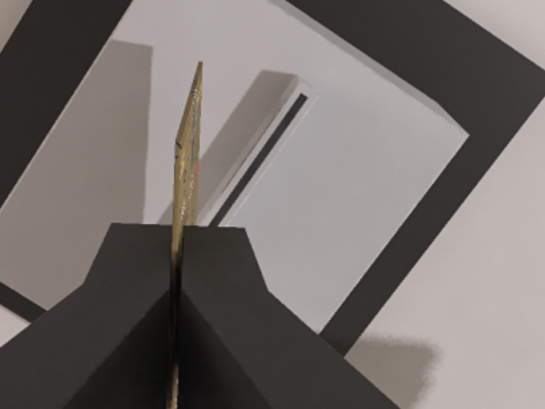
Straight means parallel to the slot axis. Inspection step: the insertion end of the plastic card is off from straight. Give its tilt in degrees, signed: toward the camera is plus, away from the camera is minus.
-2°
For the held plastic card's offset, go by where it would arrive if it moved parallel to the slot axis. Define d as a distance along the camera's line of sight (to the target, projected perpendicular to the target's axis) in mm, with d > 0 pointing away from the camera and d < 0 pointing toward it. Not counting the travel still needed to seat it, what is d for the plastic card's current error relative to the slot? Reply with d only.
-4
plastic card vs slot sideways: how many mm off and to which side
8 mm, left
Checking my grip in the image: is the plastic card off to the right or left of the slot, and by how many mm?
Left, 8 mm
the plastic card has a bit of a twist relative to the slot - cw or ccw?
ccw
